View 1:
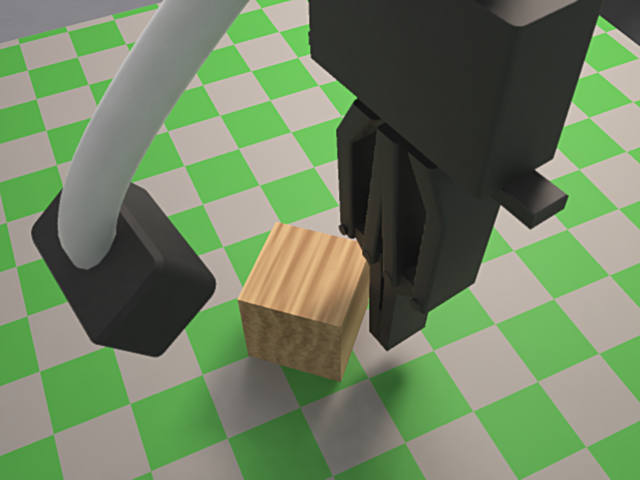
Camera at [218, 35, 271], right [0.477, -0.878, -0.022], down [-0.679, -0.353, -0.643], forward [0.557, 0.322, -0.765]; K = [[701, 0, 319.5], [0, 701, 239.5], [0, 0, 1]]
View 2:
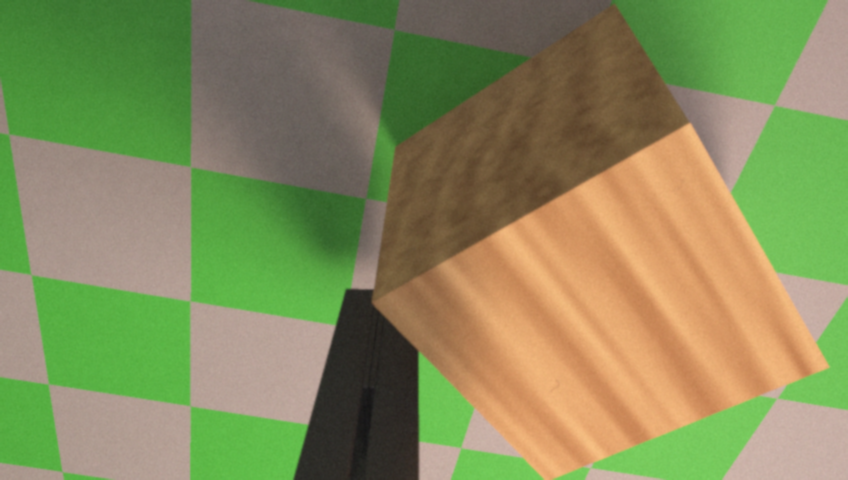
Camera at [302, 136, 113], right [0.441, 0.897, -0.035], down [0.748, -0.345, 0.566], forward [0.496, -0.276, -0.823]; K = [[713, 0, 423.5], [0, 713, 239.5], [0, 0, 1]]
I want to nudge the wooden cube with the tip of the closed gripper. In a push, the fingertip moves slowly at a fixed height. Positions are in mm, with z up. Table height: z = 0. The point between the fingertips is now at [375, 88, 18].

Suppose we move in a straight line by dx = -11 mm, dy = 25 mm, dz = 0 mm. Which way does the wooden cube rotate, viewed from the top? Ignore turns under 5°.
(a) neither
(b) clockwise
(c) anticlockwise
b
